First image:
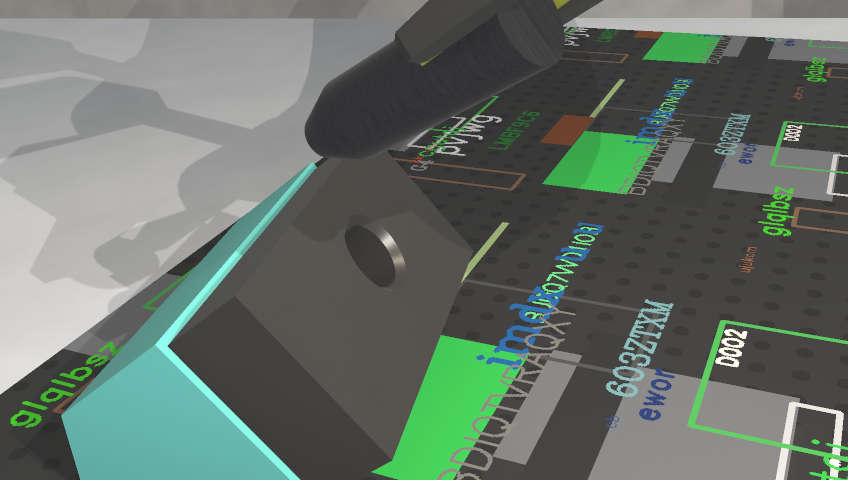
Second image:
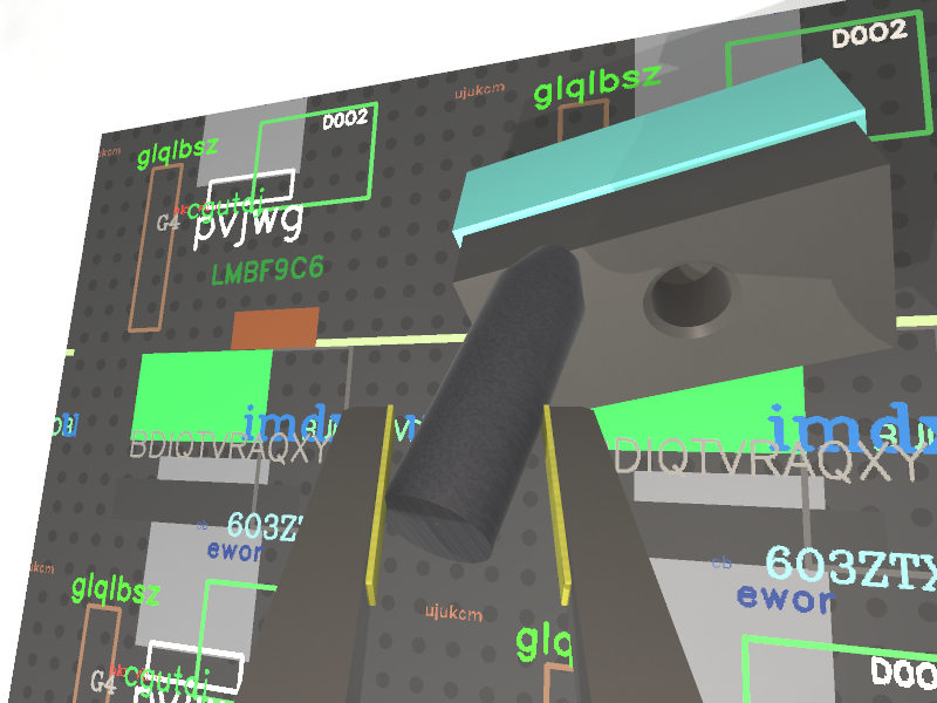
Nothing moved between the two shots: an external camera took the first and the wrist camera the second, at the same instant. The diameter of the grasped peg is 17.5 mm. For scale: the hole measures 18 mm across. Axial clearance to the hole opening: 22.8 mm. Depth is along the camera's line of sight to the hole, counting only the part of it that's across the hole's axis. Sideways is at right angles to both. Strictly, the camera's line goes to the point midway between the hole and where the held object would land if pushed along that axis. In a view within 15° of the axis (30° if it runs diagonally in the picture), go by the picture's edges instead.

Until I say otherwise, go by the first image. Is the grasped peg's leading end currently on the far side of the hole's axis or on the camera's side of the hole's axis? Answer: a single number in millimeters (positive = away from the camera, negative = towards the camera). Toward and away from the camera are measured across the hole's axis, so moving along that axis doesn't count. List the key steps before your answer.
The first image: tip at (323, 135), hole at (376, 252)
The second image: tip at (555, 264), hole at (692, 300)
Let g be the gap along the axis, d the offset away from the first image's camera, and s the offset downward in the first image
s ≈ -28.2 mm
In the first image it looks 5.0 mm out along the axis: 0.86 g + 0.51 d + 0.04 s = 5.0
In the second image it looks -22.5 mm across the axis (right is positive): 0.99 d - 0.15 s = -22.5
Solving: g = 23.1 mm, d = -27.0 mm
Final answer: -27.0
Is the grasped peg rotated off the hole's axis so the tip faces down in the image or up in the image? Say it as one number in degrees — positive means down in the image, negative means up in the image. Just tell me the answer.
-8
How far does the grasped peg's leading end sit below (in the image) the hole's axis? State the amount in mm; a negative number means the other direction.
-28.2
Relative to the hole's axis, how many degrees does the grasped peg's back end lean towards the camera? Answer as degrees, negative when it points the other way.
18
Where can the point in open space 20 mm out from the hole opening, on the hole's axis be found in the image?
(435, 210)
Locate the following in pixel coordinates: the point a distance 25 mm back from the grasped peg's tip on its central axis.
(401, 91)
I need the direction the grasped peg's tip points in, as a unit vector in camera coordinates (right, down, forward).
[-0.67, 0.26, 0.70]
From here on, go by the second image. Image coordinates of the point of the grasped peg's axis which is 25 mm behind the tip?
(511, 361)
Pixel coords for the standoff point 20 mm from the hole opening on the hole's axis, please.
(705, 356)
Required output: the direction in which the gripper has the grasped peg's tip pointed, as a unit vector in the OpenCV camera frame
[0.37, -0.72, 0.58]
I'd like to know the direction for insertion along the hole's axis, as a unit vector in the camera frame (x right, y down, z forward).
[0.11, -0.63, 0.77]
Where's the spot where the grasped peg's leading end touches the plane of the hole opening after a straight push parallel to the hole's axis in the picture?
(556, 207)
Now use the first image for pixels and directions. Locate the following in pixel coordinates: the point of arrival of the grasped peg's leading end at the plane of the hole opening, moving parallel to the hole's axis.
(252, 193)
